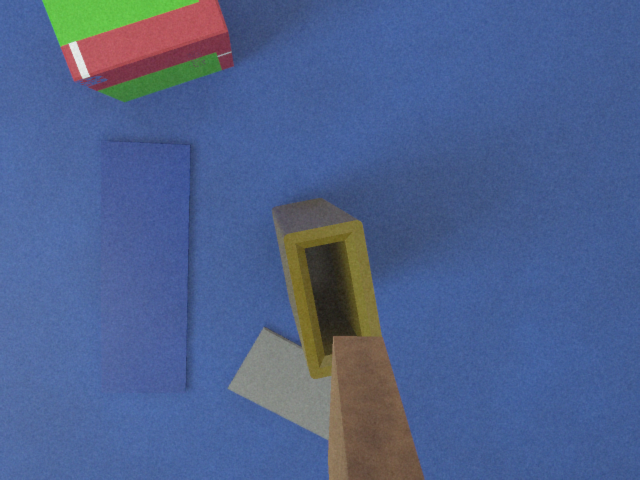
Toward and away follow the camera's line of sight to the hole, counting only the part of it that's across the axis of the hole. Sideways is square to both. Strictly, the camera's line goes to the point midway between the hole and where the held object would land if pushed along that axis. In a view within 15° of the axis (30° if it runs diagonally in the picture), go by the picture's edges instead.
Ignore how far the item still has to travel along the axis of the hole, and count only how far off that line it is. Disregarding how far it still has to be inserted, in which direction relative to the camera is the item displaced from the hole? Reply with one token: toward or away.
away

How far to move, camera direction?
10.1 mm toward the camera.

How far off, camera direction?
10.1 mm too far from the camera.

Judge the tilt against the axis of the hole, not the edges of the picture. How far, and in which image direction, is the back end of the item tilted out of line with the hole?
8° to the left

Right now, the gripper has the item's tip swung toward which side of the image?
Right

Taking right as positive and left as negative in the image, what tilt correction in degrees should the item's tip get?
-8°

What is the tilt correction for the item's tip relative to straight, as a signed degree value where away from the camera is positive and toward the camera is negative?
+5°

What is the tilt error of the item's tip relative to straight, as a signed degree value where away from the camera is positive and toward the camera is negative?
-5°

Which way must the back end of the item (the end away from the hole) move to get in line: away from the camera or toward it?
Toward it

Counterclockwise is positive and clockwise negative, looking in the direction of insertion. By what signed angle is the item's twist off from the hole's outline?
-12°

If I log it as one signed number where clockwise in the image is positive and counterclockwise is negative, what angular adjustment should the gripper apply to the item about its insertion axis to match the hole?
-12°

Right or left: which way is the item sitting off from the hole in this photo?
left

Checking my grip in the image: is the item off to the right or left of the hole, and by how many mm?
Left, 5.9 mm

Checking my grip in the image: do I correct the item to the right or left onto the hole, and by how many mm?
Right, 5.9 mm
